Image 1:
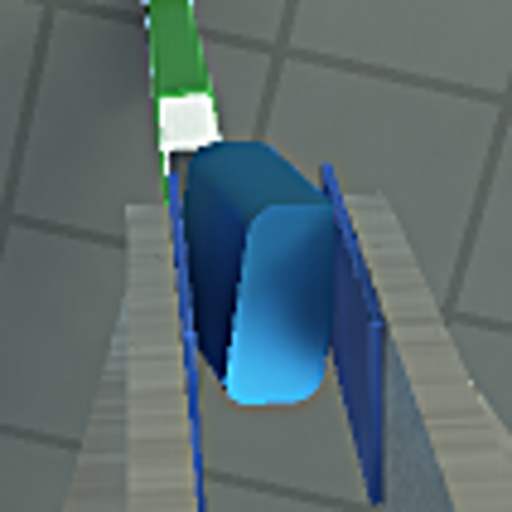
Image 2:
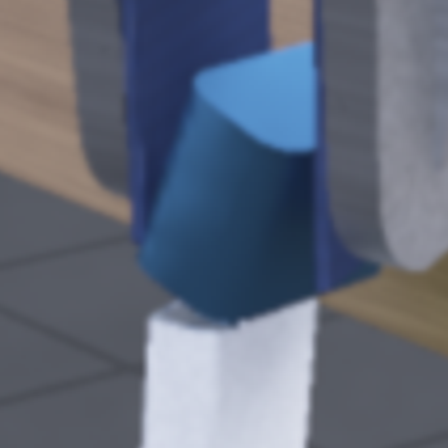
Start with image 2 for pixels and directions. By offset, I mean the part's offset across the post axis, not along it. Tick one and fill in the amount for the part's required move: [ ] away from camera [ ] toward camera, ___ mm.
Away from camera, 2.2 mm

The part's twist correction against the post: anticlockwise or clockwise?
The twist correction is anticlockwise.

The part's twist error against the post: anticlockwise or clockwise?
The twist error is clockwise.

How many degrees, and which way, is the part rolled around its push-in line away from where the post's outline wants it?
12.6° clockwise.

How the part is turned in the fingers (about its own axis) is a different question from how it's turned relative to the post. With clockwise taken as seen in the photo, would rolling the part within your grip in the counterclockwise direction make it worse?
No

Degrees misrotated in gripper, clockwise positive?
+11.5°

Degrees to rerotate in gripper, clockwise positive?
-11.5°

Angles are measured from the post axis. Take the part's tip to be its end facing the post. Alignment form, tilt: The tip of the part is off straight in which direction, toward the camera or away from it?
The tip is off straight by 12.8° away from the camera.

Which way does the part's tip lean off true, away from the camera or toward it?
Away

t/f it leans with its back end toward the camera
true

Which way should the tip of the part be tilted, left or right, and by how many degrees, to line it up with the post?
Right, 13.4 degrees

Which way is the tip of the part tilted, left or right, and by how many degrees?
Left, 13.4 degrees

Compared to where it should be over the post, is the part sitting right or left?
right

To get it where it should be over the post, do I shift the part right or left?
left
